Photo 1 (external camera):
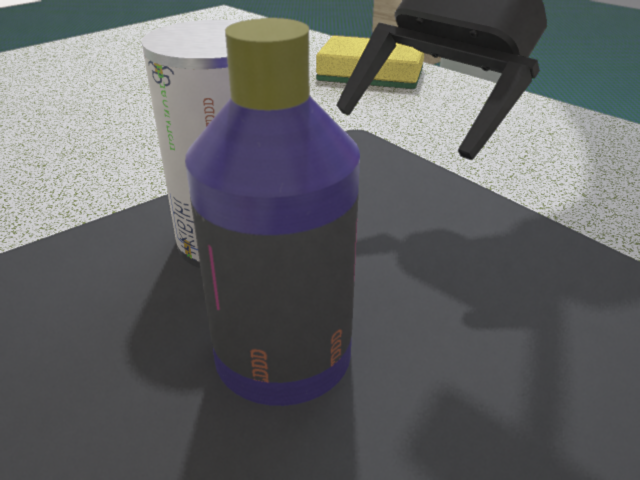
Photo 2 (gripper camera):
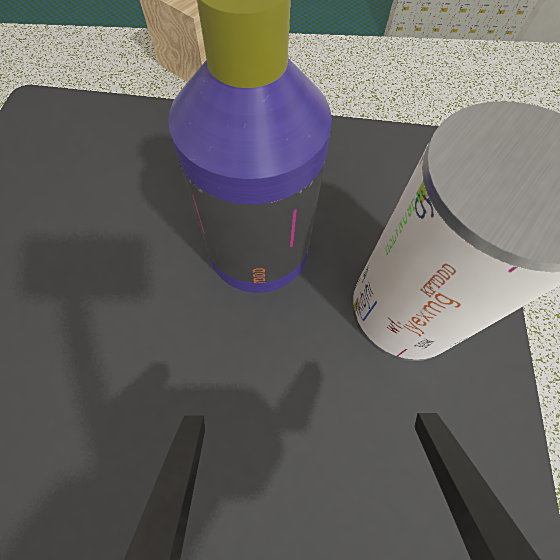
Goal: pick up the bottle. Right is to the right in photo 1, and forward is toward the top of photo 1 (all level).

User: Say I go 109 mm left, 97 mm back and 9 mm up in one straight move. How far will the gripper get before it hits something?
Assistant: About 43 mm
